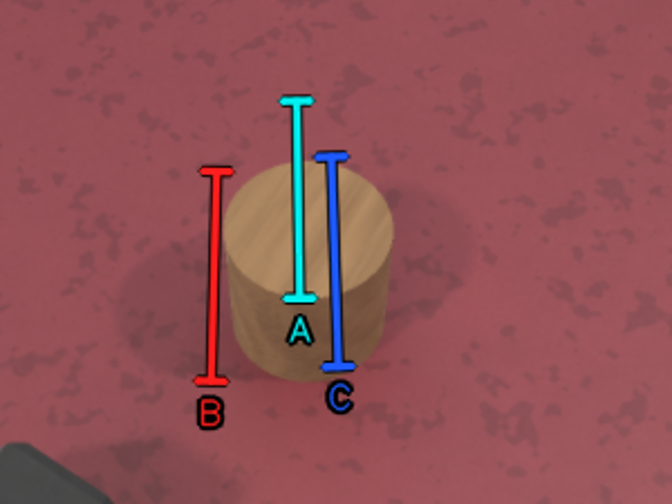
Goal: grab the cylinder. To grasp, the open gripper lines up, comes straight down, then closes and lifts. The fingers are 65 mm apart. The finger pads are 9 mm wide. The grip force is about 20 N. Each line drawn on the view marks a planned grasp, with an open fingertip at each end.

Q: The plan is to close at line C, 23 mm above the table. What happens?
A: It's held firmly, and lifts cleanly.
